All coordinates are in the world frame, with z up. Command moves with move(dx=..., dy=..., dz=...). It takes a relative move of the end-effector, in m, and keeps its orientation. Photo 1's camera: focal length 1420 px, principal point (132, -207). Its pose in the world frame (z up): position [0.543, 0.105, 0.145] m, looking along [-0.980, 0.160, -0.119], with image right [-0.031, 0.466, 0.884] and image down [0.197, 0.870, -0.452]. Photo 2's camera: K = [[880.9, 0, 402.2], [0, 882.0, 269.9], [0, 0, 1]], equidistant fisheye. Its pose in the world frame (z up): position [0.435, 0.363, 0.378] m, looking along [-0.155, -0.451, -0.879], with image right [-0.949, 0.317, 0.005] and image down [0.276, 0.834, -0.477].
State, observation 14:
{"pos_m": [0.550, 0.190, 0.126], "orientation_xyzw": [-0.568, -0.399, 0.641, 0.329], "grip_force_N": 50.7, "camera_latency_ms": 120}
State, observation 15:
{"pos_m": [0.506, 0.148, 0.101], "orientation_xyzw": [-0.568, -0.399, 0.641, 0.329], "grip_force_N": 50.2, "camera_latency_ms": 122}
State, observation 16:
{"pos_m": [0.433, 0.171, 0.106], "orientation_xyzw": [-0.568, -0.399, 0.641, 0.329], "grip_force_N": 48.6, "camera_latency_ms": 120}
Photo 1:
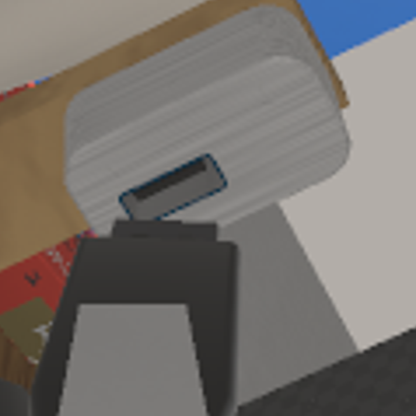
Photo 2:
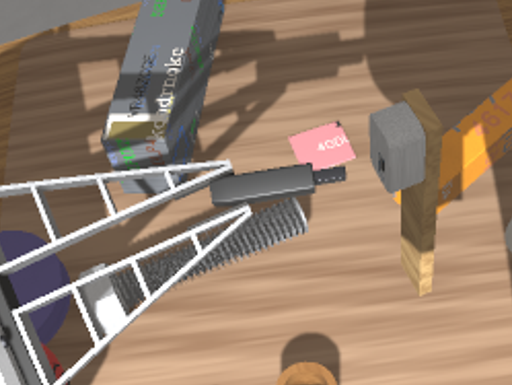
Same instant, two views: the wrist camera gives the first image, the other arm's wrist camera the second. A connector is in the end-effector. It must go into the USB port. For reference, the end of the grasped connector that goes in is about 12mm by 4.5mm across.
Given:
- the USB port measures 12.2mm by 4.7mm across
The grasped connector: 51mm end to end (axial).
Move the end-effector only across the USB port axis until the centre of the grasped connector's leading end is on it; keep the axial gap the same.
move(dx=0.000, dy=0.003, dz=0.000)
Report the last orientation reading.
[-0.568, -0.399, 0.641, 0.329]
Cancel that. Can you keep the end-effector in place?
move(dx=0.000, dy=0.000, dz=0.000)
